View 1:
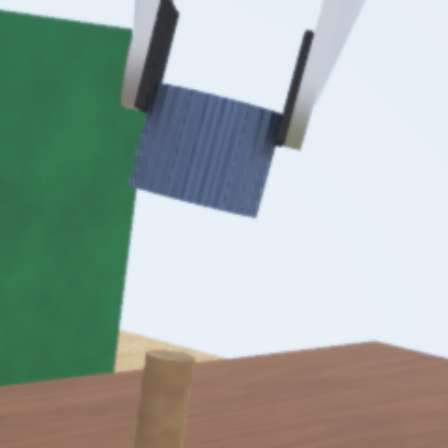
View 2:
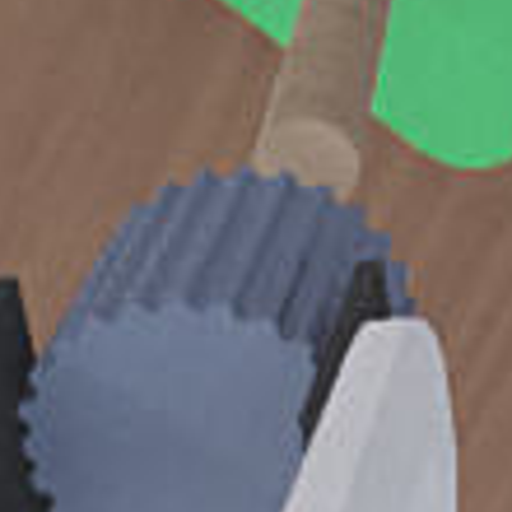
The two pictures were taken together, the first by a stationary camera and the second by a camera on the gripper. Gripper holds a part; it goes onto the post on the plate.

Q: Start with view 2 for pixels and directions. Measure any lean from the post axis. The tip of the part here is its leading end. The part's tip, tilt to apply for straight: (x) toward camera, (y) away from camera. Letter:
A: y
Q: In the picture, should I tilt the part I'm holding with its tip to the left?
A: Yes
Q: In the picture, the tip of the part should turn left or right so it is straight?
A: left
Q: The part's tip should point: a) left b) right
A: a
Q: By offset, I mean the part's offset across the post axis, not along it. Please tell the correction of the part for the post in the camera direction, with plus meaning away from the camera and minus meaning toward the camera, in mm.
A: +1.3 mm
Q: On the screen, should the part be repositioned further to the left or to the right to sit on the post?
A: It should be repositioned further to the right.
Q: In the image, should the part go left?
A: No
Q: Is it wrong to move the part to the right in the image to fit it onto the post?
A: No
